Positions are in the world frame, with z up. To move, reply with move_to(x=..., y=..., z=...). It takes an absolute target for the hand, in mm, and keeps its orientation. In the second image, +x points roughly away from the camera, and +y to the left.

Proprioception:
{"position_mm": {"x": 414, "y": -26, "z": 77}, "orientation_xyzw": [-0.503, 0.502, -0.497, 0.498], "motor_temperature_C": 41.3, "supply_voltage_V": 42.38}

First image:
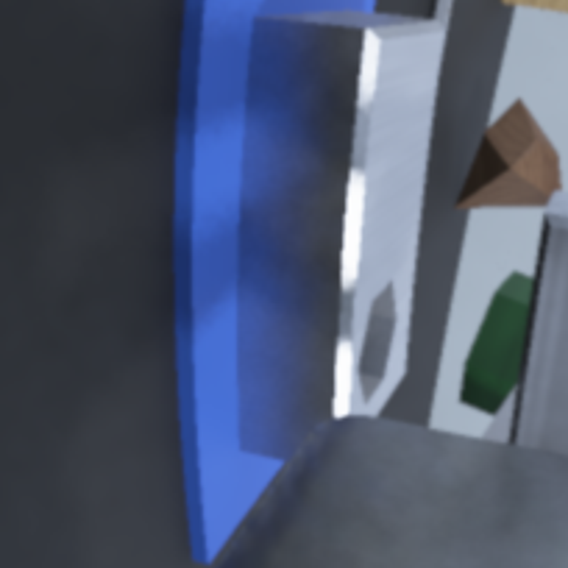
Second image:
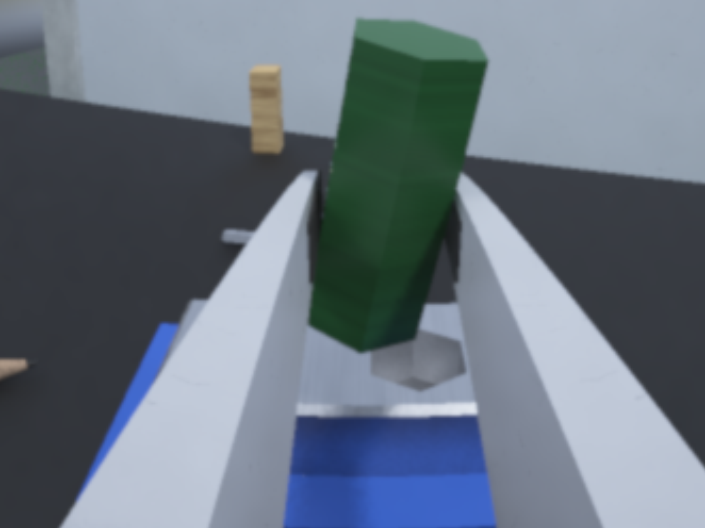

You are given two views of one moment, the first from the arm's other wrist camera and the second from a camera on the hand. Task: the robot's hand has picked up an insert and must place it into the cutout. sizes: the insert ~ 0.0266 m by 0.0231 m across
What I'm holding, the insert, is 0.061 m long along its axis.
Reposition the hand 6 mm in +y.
move_to(x=414, y=-20, z=77)
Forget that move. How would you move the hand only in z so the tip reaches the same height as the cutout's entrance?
move_to(x=414, y=-26, z=52)
